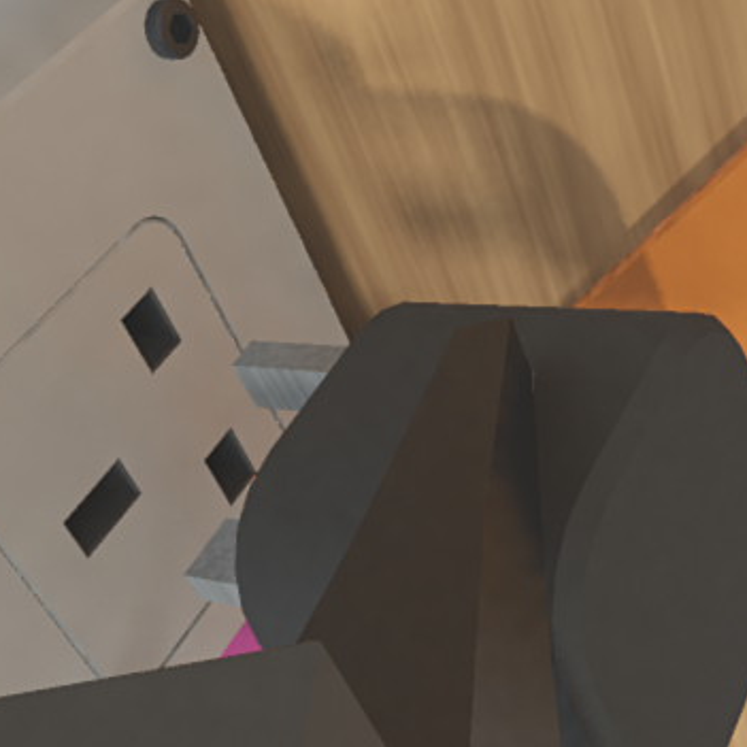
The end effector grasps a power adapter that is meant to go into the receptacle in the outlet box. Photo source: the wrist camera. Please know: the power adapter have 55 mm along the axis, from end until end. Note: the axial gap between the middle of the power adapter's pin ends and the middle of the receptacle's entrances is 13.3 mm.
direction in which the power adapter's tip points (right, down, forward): [-0.86, -0.04, 0.52]
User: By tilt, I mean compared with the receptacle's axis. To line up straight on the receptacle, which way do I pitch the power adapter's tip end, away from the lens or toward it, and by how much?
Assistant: Toward the lens, 3.0°
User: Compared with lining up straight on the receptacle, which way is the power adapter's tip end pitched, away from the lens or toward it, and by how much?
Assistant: Away from the lens, 3.0°
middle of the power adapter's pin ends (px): [248, 505]
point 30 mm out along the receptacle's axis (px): [358, 495]
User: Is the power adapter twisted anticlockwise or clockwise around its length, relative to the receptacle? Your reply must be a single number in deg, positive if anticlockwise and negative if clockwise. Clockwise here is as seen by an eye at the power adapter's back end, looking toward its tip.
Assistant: +1.0
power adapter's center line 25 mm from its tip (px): [431, 531]
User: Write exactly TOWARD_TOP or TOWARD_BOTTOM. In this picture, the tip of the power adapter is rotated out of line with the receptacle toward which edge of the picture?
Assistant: TOWARD_BOTTOM
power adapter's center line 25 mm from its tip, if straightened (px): [437, 540]
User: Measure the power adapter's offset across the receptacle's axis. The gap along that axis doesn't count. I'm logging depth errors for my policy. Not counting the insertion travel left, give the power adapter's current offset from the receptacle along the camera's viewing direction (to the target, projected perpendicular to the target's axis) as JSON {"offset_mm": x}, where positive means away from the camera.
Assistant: {"offset_mm": 3.4}
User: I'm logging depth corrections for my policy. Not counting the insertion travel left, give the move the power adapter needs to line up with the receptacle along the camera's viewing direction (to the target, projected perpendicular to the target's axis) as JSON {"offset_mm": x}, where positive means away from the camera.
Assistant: {"offset_mm": -3.4}
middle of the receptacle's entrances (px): [144, 459]
